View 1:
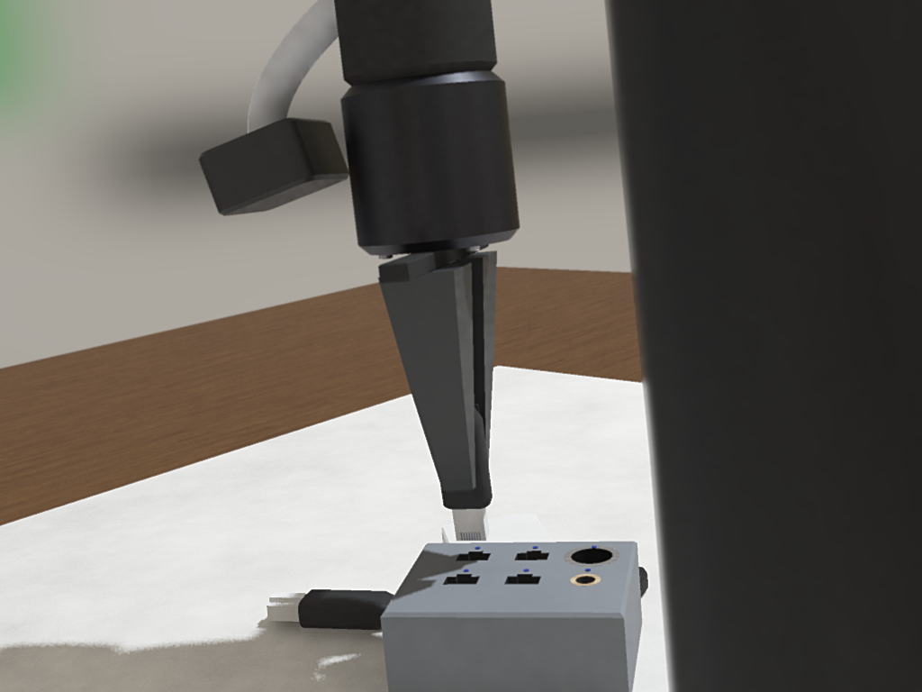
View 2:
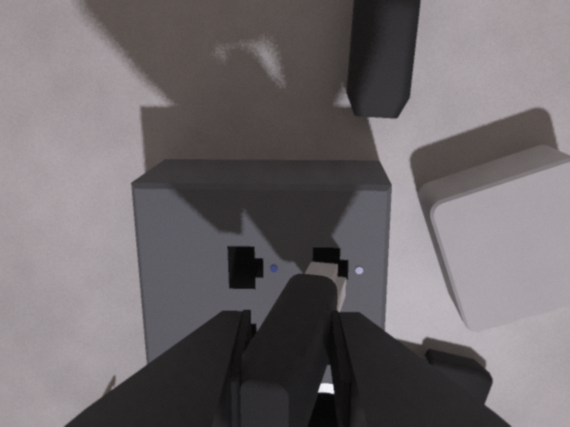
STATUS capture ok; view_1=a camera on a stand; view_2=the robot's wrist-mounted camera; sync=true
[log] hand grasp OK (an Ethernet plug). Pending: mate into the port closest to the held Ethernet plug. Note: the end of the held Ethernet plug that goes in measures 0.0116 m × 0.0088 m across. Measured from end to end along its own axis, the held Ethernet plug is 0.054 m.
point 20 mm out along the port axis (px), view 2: (326, 302)
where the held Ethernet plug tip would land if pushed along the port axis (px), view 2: (323, 271)
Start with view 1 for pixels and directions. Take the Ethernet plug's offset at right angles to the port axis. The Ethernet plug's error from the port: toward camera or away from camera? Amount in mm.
Toward camera, 0.7 mm.
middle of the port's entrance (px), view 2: (326, 269)
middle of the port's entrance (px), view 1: (473, 557)
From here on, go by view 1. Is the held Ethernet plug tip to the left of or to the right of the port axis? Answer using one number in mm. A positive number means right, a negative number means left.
0.5
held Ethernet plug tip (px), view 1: (473, 536)
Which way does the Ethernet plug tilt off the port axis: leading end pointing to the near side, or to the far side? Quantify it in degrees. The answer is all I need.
10° to the far side
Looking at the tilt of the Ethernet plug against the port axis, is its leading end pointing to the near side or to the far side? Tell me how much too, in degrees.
10° to the far side
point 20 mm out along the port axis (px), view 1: (468, 506)
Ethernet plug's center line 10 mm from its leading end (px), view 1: (469, 513)
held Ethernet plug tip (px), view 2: (324, 284)
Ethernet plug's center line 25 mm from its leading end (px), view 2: (302, 331)
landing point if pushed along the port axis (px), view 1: (474, 557)
